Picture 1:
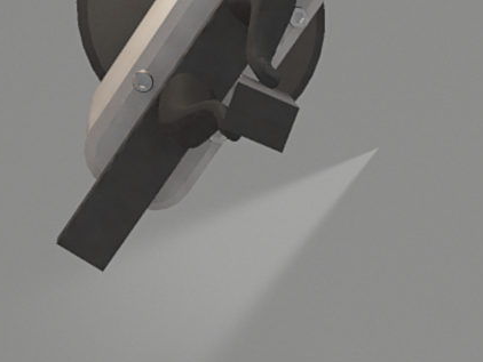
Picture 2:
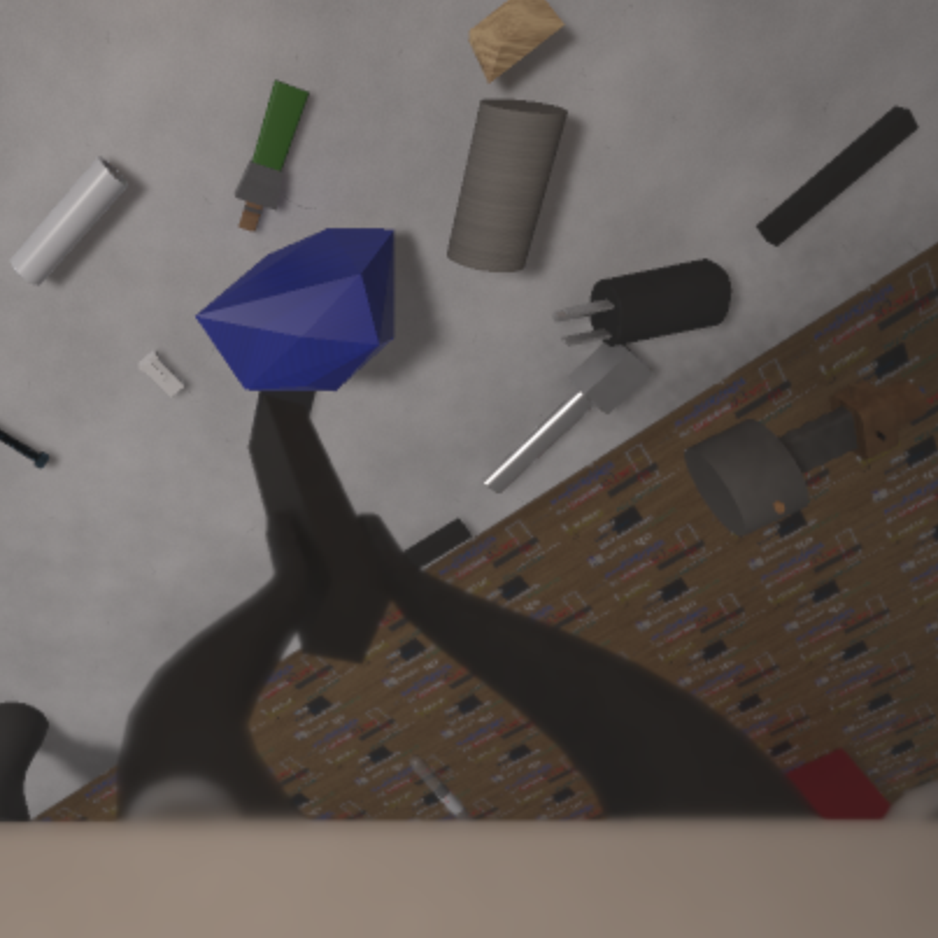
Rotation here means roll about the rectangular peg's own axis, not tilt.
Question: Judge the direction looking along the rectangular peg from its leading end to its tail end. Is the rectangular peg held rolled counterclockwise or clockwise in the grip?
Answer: counterclockwise

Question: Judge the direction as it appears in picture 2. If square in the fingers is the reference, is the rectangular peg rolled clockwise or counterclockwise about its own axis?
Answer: clockwise
